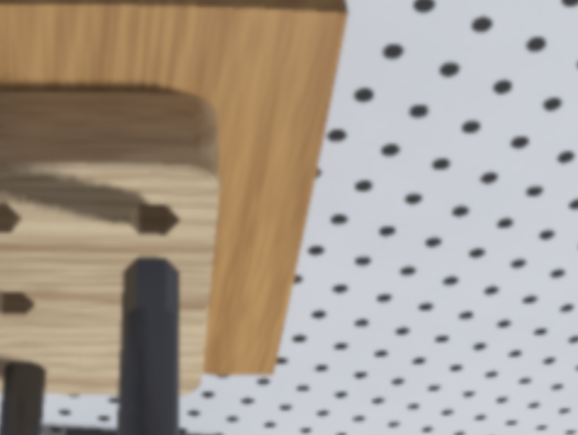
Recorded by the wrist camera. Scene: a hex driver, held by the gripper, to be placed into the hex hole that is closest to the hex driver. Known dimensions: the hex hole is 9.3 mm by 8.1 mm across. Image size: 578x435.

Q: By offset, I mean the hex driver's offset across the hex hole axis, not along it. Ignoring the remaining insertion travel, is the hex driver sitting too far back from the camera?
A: No.
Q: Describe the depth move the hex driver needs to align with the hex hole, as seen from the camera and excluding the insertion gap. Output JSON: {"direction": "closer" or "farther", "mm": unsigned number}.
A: {"direction": "farther", "mm": 1.3}
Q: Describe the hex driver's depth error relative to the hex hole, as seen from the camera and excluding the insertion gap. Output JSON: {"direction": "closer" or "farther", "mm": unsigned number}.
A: {"direction": "closer", "mm": 1.3}
